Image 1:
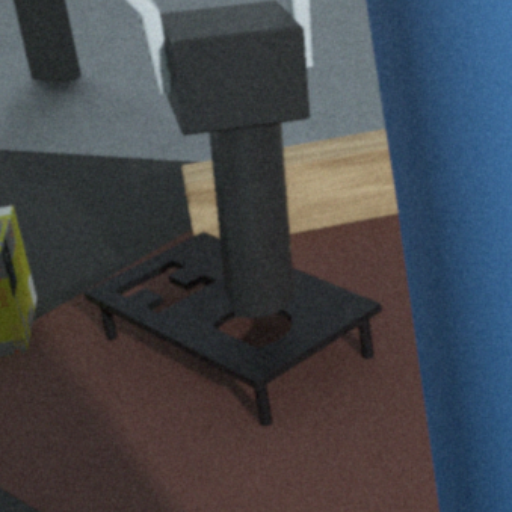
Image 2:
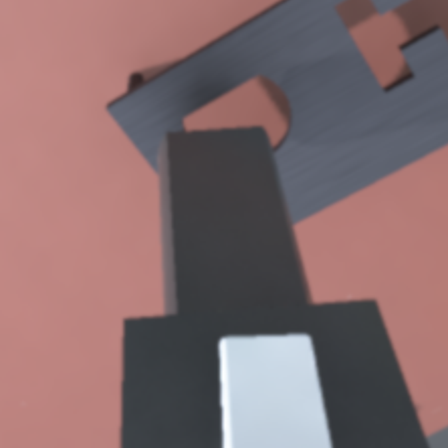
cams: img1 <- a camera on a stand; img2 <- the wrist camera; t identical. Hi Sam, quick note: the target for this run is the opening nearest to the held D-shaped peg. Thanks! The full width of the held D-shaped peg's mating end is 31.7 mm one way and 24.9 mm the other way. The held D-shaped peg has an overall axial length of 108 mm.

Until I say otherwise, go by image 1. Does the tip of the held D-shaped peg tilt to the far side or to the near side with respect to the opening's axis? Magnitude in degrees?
near side, 3 degrees
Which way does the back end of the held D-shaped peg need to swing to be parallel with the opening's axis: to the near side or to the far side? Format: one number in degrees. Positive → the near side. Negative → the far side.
3
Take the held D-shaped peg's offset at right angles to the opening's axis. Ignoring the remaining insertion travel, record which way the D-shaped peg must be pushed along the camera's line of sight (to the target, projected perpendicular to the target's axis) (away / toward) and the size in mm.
Away, 7 mm
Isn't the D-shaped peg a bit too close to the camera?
Yes
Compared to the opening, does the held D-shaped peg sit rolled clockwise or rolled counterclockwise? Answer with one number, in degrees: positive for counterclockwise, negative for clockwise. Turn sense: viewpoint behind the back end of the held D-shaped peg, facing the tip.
-30
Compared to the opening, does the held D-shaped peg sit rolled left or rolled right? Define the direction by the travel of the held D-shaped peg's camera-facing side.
left
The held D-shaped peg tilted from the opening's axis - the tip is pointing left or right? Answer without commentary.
left
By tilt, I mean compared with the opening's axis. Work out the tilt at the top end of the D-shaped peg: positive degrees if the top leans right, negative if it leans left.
+4°
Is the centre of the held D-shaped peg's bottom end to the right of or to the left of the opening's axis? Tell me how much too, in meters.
right, 0.002 m
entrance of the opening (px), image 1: (251, 326)
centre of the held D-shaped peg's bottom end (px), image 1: (253, 298)
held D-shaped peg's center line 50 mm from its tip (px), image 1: (242, 175)
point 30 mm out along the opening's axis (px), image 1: (240, 259)
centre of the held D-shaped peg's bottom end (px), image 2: (215, 156)
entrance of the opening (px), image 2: (237, 120)
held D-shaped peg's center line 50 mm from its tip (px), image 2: (235, 291)
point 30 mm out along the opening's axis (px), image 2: (245, 177)
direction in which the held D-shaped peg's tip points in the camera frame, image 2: [-0.07, -0.49, 0.87]
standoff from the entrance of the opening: 0.016 m
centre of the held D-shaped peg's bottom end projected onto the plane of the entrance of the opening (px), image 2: (212, 126)
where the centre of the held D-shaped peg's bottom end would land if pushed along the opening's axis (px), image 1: (259, 335)
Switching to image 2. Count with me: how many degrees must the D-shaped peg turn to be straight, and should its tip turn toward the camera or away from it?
4 degrees, away from the camera.
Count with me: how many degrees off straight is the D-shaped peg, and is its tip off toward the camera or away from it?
4 degrees, toward the camera.
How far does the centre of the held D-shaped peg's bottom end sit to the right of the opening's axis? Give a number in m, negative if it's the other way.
-0.007
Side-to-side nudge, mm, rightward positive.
7 mm
